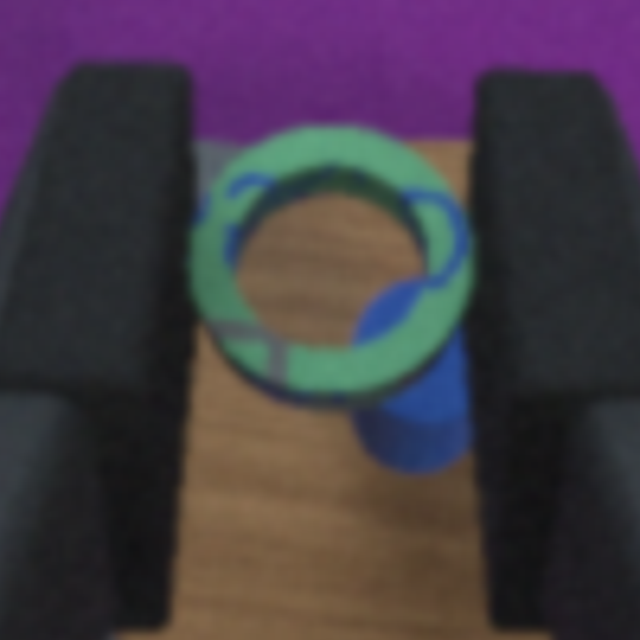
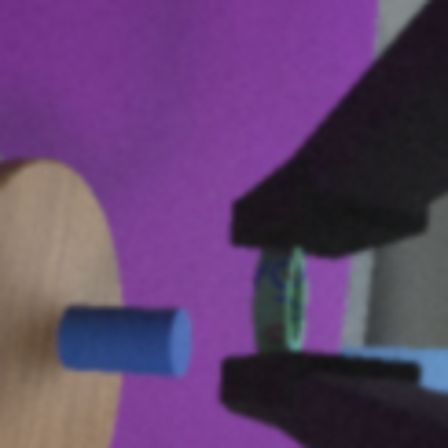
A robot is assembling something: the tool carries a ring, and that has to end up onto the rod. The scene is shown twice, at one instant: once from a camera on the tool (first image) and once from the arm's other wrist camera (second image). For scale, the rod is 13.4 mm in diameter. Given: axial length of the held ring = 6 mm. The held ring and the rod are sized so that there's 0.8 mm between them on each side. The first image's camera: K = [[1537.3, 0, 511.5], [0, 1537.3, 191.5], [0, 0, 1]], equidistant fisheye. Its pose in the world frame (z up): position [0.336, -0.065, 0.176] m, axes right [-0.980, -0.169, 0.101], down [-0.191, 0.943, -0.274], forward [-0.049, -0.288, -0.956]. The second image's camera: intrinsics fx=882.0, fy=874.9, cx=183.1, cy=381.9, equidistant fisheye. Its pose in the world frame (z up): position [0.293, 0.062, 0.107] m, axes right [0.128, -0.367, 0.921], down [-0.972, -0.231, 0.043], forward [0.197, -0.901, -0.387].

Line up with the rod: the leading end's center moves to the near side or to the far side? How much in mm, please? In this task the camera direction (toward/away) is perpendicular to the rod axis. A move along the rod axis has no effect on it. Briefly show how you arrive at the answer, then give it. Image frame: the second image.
The second image: leading end at (263, 302), rod at (181, 342)
The first image: leading end at (330, 283), rod at (428, 348)
Let g be the gap along the axis, d the offset away from the second image's camera, and s the offset downward in the second image
s ≈ -8.6 mm
In the second image it looks 15.2 mm out along the axis: 0.96 g + 0.29 d + 0.01 s = 15.2
In the first image it looks 3.4 mm out along the axis: 0.28 g + 0.91 d + 0.3 s = 3.4
Solving: g = 15.4 mm, d = 1.8 mm
Answer: near side, 1.8 mm
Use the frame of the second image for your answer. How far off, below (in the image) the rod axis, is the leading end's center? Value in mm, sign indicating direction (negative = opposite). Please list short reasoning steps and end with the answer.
Leading end at (263, 302), rod at (181, 342)
Gap along the axis ≈ 15.4 mm
Pushed straight on, it lands at (185, 298)
Its miss has a component of 44.1 px toward the top of the picture
Scale that way ≈ 5.13 px/mm
Offset = 44.1 / 5.13 = 8.6 mm
Answer: -8.6
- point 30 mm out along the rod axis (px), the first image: (455, 231)
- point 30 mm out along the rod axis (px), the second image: (336, 351)
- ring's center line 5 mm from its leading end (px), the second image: (289, 303)
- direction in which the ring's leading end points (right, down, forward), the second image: [-0.96, -0.06, 0.28]
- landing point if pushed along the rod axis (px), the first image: (330, 337)
